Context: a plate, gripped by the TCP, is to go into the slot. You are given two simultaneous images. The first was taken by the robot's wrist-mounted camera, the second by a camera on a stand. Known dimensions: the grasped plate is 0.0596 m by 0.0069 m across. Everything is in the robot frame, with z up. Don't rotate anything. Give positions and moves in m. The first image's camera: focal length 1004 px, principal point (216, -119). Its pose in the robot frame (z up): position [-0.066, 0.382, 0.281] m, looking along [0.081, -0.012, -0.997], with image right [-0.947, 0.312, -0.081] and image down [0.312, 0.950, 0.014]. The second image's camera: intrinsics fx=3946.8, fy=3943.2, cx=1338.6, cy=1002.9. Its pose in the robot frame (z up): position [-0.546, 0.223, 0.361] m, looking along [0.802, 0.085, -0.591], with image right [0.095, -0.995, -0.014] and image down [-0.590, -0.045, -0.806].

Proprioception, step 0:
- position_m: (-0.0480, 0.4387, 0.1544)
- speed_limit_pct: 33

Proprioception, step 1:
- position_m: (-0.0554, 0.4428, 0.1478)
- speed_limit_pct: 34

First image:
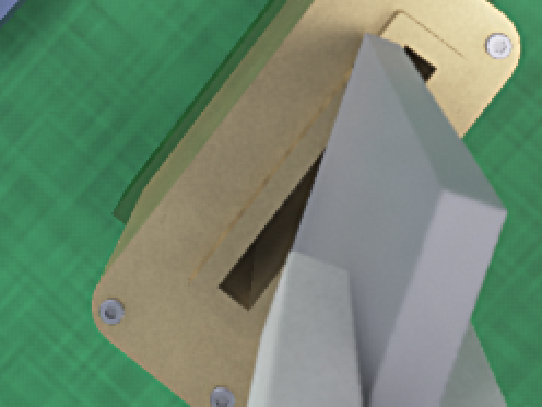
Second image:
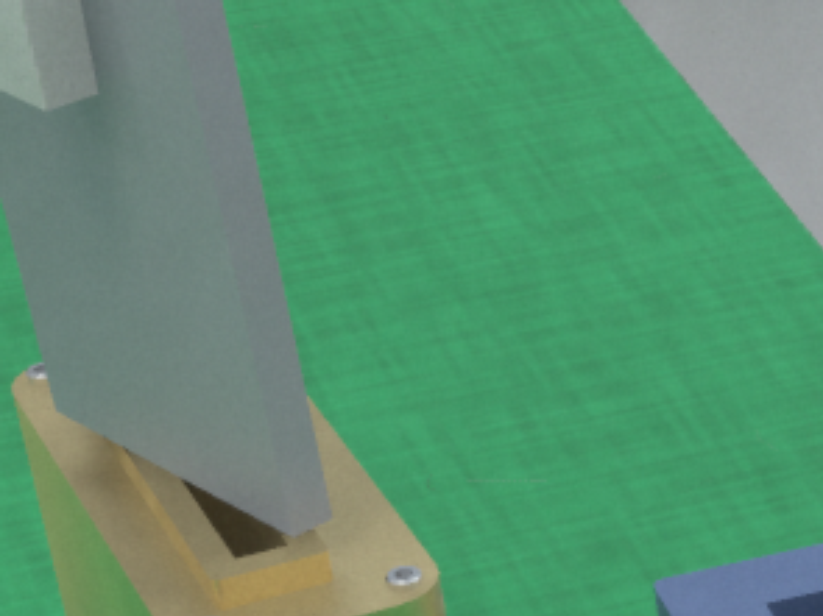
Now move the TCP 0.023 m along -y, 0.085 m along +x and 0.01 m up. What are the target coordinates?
(0.0296, 0.4198, 0.1578)
